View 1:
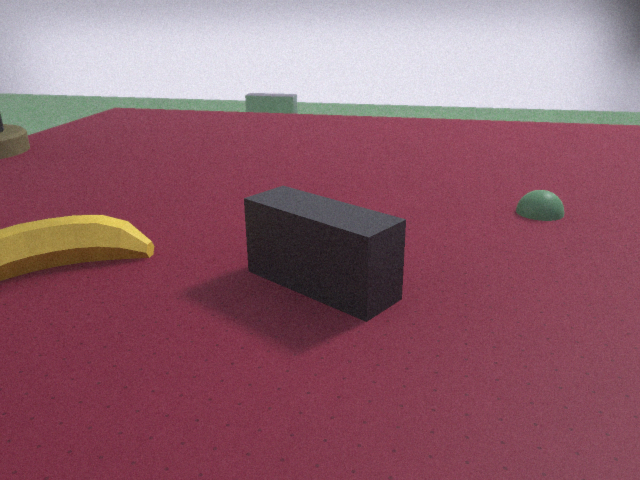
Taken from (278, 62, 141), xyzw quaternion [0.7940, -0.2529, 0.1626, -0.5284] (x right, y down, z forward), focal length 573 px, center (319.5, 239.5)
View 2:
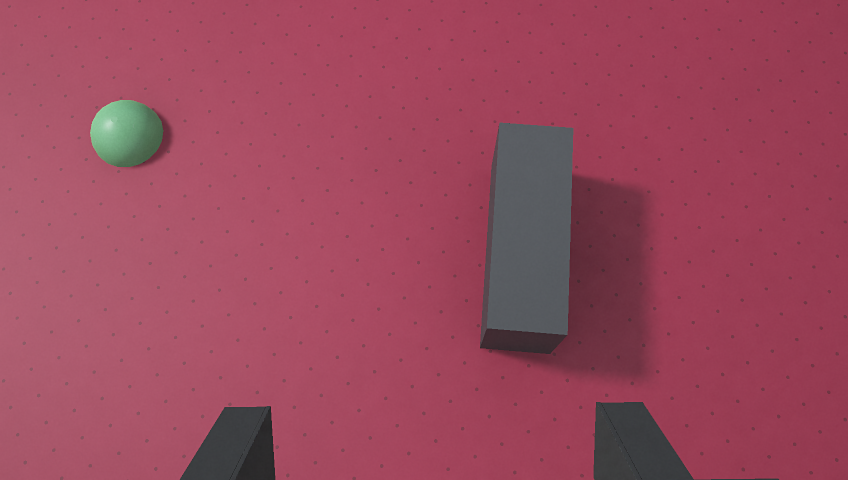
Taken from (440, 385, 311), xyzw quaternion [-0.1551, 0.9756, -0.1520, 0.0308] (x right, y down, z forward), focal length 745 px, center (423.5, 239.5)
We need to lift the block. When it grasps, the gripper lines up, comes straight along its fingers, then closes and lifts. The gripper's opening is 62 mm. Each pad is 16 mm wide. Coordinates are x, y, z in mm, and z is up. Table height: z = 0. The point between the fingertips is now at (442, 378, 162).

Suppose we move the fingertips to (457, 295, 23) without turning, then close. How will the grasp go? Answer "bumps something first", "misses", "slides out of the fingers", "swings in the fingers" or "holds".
bumps something first
